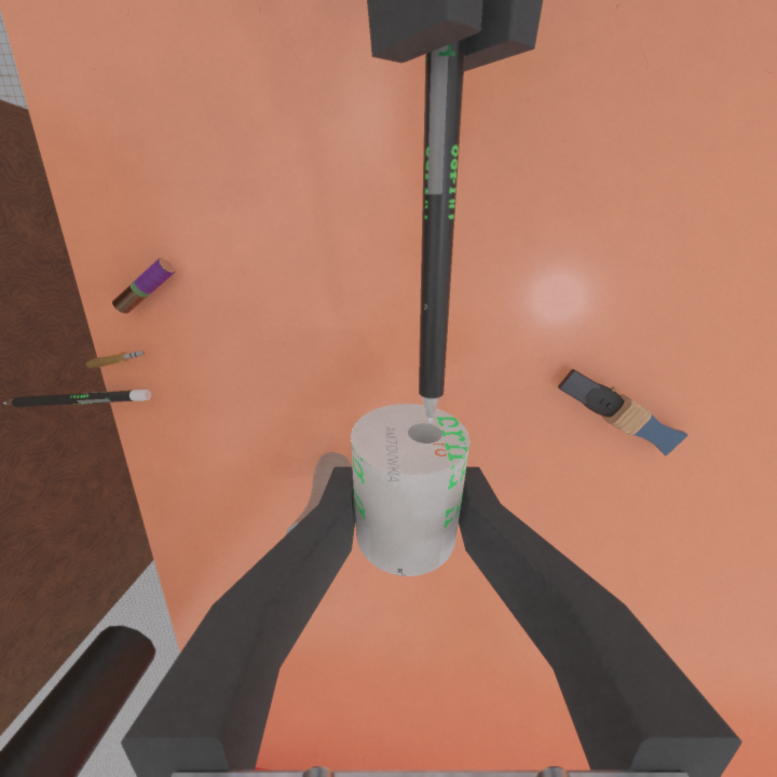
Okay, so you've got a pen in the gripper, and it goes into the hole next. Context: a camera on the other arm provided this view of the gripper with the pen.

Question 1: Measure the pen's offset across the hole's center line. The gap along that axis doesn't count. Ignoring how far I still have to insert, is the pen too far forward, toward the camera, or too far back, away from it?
It's too far forward.
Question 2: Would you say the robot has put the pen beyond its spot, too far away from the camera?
No
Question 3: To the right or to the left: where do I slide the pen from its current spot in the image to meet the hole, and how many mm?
To the left, 1.3 mm
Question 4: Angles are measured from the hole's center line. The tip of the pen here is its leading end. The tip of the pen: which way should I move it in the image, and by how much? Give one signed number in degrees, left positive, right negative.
2°
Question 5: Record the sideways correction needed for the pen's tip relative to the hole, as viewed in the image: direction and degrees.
Left, 2°
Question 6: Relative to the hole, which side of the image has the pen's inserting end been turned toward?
Right
